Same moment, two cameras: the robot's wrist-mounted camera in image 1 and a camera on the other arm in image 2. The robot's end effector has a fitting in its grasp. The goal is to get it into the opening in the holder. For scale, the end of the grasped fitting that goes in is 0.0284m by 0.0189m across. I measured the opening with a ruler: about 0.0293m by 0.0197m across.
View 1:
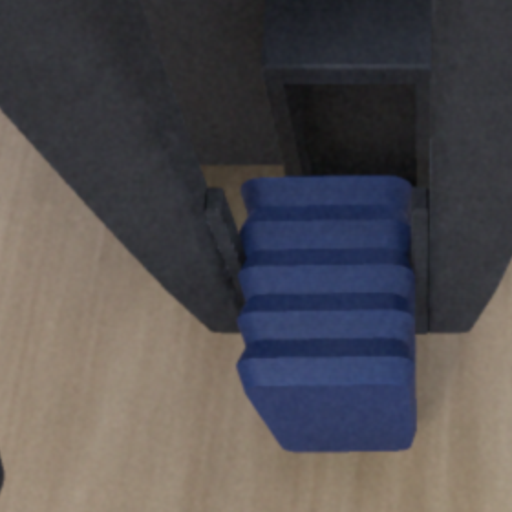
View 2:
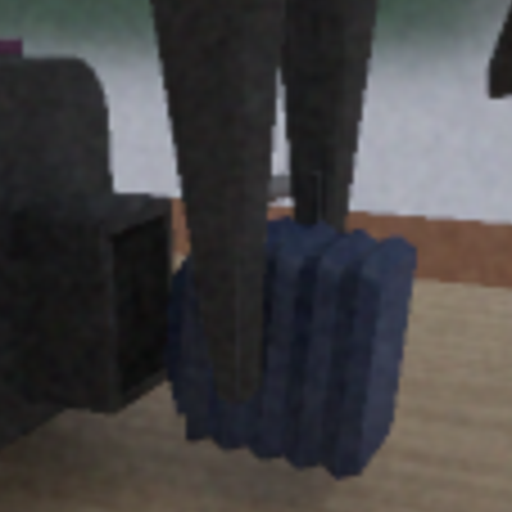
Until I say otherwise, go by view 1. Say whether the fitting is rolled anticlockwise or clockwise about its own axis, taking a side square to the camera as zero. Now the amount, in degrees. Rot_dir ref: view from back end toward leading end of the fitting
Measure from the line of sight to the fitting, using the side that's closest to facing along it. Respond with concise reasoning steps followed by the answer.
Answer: Across its leading end, its midline runs from (307, 204) to (369, 204)
Square to the camera, that would run from (307, 202) to (369, 205)
So it's rolled about 6° anticlockwise
Answer: 6 degrees anticlockwise

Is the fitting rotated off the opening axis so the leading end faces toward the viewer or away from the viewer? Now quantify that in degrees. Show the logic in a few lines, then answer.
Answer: If it were straight, the fitting would be seen about 52° from end-on
It's seen about 58° from end-on
Its back end leans 58 - 52 = 6° away from the viewer, so its leading end points toward the viewer
Answer: 6 degrees toward

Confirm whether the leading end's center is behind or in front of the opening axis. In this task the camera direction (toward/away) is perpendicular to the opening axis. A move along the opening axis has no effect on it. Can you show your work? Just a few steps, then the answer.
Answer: View 1: leading end at (338, 204), opening at (357, 156)
View 2: leading end at (180, 316), opening at (143, 303)
Let g be the gap along the axis, d the offset away from view 1's camera, and s the offset to the right in view 1
s ≈ -2.9 mm
In view 1 it looks 7.3 mm out along the axis: 0.75 g + 0.66 d + 0.01 s = 7.3
In view 2 it looks 1.6 mm across the axis (down is positive): 0.98 d - 0.19 s = 1.6
Solving: g = 8.8 mm, d = 1.1 mm
Answer: Behind

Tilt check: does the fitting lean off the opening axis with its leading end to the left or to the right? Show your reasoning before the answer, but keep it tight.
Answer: Leading end at (338, 204)
30 mm back along its center line: (338, 377)
If it were straight, that would be at (333, 369)
The difference has a component of 5.1 px to the right
At about 6.41 px/mm, that's 5.1 / 6.41 = 0.8 mm
Its back end leans asin(0.8 / 30) = 2° that way, so its leading end points to the left
Answer: Left
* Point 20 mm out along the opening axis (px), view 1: (354, 260)
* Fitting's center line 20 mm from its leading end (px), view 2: (287, 338)
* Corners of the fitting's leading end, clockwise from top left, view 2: (170, 281), (195, 268), (190, 348), (165, 365)
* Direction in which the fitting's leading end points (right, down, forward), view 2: [-0.93, -0.21, 0.31]
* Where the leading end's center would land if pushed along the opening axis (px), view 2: (135, 311)
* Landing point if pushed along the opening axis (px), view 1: (339, 159)

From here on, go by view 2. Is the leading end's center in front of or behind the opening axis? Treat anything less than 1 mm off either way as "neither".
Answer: In front
